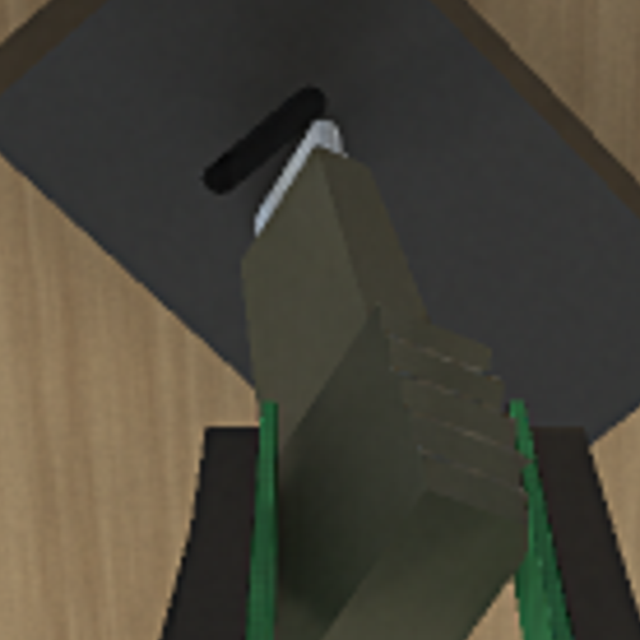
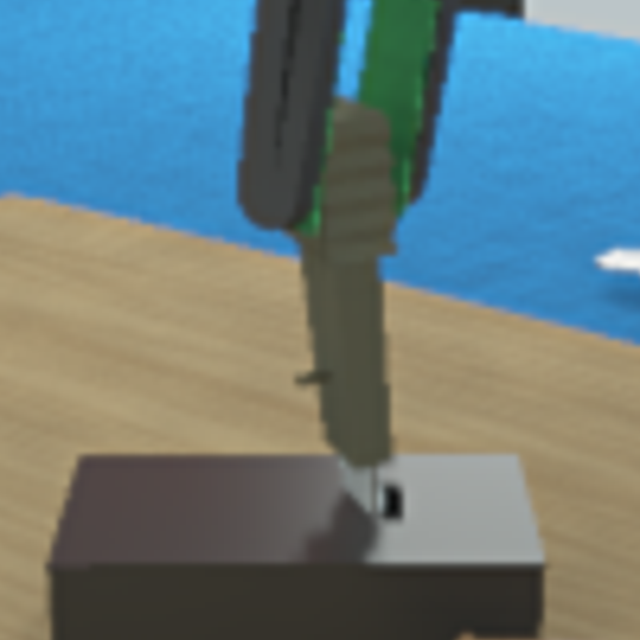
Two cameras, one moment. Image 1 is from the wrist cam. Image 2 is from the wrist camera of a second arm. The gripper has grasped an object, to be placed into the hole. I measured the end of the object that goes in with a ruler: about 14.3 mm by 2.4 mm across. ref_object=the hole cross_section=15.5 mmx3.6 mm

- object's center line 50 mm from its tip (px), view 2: (331, 178)
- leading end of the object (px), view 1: (294, 174)
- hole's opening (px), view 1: (264, 141)
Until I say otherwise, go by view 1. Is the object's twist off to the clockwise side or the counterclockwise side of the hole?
counterclockwise
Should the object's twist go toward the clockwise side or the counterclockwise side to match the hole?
clockwise
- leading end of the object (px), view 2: (363, 496)
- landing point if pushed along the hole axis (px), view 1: (294, 169)
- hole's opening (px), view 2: (391, 502)
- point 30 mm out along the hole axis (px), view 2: (396, 315)
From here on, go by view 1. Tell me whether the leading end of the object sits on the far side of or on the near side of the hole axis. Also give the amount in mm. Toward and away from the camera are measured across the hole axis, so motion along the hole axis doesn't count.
far side, 3 mm
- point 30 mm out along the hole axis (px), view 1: (277, 295)
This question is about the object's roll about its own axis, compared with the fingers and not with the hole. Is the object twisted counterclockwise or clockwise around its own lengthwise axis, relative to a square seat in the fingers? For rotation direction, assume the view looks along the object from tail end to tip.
clockwise
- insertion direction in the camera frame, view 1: [-0.07, -0.31, 0.95]
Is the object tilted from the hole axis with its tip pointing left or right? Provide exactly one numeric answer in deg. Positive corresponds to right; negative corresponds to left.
-4
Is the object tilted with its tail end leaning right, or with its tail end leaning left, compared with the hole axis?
right
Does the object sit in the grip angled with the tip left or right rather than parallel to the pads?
left
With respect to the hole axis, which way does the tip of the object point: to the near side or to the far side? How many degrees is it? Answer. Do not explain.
near side, 5°
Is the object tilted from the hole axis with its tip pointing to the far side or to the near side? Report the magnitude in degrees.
near side, 5°
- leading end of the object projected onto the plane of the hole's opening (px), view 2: (363, 502)
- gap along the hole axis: 1 mm
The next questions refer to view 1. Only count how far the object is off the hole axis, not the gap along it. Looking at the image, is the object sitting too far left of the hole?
No
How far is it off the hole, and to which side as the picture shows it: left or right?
3 mm to the right
